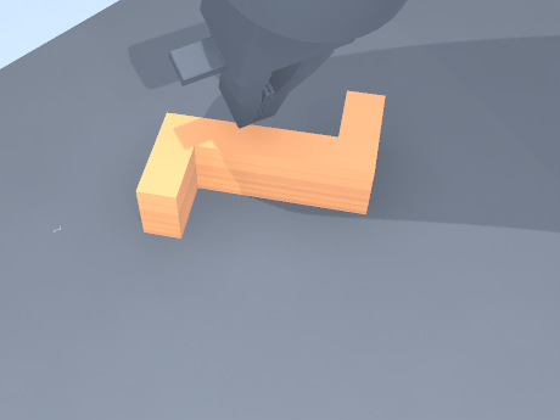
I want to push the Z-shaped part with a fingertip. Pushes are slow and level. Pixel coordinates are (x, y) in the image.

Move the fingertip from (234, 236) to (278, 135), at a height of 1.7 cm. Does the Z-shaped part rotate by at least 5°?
No.
